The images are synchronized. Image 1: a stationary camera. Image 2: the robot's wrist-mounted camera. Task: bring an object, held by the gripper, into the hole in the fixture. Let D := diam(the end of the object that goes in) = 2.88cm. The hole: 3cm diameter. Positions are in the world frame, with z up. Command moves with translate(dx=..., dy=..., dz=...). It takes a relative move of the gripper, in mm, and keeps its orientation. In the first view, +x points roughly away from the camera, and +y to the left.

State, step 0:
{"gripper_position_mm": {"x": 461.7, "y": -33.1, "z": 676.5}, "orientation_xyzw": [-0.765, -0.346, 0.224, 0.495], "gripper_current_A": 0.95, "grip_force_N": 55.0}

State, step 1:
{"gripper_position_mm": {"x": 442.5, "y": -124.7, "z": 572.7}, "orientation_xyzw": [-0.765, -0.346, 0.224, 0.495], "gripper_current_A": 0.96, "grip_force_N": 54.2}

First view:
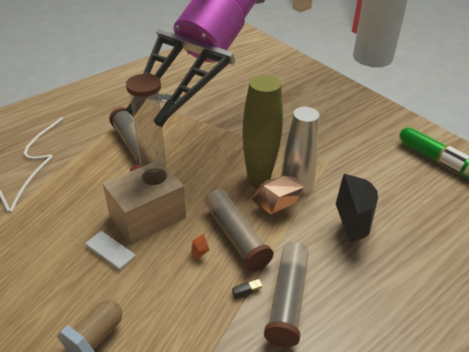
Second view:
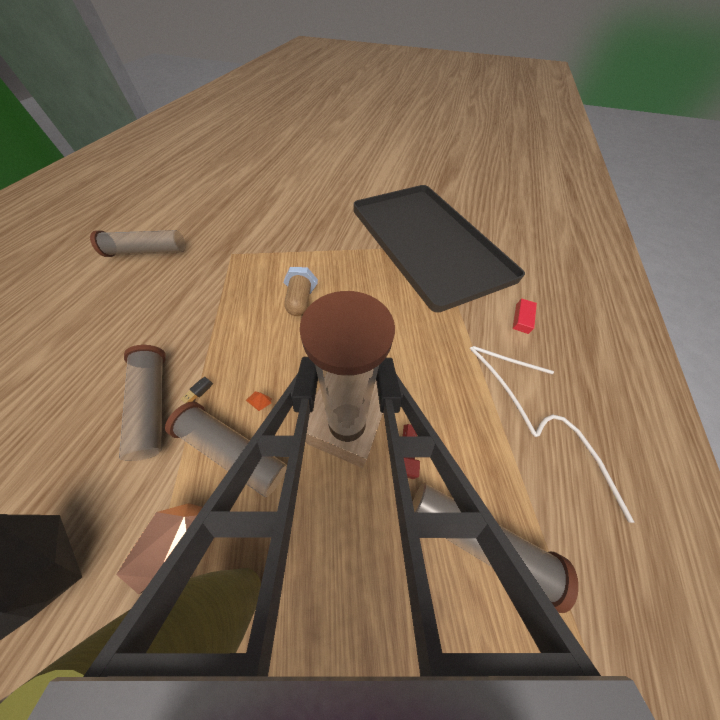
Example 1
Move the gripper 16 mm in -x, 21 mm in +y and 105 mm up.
translate(dx=-16.0, dy=21.0, dz=105.0)

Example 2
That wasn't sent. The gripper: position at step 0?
{"x": 461.7, "y": -33.1, "z": 676.5}
